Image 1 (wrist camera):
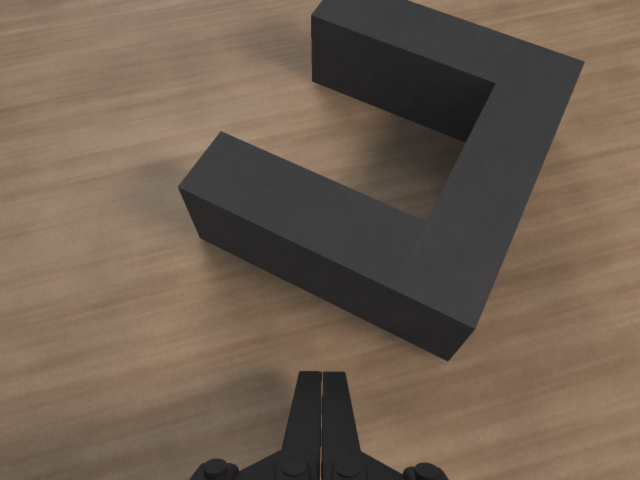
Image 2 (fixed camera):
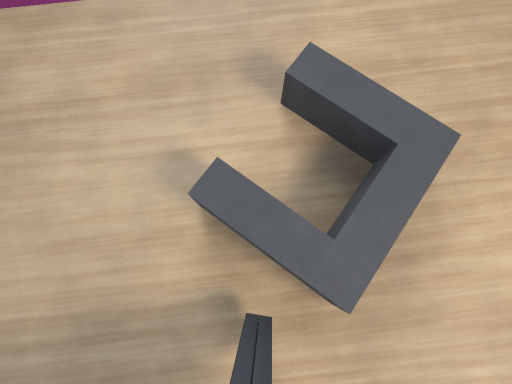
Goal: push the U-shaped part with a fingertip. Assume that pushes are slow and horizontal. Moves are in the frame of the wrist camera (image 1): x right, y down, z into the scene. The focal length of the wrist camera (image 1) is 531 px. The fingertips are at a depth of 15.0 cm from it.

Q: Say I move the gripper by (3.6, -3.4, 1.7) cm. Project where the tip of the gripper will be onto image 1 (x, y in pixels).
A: (437, 283)

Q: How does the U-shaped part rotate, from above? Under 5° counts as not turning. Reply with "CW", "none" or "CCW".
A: CCW

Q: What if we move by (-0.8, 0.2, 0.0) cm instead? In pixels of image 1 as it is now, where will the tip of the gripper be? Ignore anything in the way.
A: (294, 413)

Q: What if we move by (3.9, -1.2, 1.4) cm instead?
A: (449, 355)

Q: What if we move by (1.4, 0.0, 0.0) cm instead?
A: (371, 408)
